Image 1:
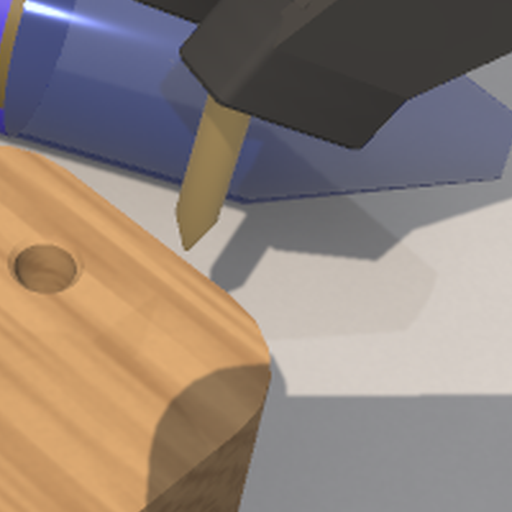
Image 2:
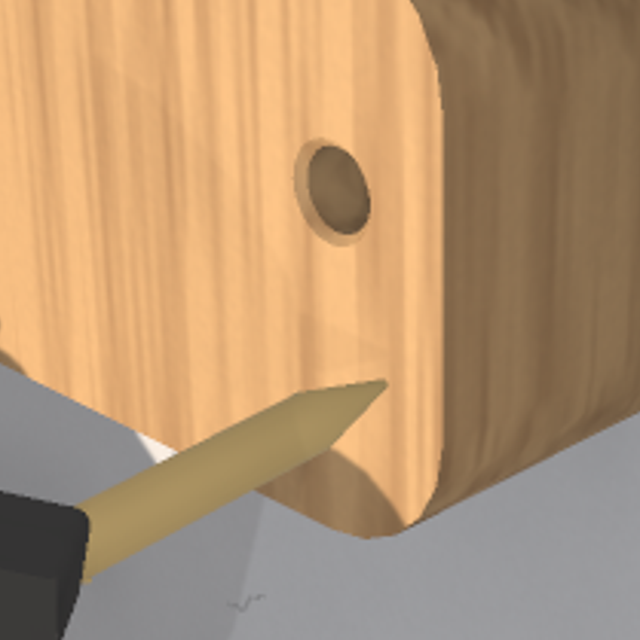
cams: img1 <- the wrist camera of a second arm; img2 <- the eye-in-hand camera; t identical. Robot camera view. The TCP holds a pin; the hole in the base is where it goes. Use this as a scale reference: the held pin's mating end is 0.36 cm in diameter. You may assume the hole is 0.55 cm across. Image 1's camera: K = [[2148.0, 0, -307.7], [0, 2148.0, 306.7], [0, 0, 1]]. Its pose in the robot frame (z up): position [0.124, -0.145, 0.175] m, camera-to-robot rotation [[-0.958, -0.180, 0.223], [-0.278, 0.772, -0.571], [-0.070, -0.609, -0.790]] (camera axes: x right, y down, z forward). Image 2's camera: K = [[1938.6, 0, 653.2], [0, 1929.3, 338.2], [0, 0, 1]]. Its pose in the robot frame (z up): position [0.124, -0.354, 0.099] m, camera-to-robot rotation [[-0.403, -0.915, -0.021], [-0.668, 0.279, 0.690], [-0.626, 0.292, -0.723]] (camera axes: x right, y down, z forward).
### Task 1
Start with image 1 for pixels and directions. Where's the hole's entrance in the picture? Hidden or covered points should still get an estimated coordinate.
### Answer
(45, 263)

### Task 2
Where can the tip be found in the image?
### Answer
(186, 248)

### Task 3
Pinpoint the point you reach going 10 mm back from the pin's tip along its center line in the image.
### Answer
(206, 182)

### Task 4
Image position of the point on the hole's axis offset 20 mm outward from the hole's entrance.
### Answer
(60, 108)

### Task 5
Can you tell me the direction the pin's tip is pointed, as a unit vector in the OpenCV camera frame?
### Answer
[0.03, 0.52, 0.85]

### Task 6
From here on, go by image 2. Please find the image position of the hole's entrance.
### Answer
(331, 192)

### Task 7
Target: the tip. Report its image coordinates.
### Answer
(385, 383)

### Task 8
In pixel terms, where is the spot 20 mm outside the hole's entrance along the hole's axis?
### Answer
(41, 284)

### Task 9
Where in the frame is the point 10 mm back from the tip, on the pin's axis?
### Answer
(246, 455)

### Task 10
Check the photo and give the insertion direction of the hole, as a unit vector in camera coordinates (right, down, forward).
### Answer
[0.63, -0.29, 0.72]

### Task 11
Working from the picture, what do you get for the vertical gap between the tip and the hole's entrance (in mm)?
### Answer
3.4

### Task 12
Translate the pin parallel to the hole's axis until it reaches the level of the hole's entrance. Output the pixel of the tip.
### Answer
(427, 365)

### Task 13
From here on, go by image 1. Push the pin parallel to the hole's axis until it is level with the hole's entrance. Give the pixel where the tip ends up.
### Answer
(181, 273)

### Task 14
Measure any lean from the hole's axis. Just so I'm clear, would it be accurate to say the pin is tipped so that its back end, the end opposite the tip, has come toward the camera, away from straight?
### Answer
Yes

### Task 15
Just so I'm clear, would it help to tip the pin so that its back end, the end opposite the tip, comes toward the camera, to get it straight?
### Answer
No

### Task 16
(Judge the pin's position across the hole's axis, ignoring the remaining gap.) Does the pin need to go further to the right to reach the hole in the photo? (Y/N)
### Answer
N

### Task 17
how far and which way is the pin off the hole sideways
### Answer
11.7 mm right

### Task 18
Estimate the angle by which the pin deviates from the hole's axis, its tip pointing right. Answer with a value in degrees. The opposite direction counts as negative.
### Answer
-4

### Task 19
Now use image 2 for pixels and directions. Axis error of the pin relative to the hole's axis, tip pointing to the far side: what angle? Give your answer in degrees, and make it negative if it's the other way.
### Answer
-5
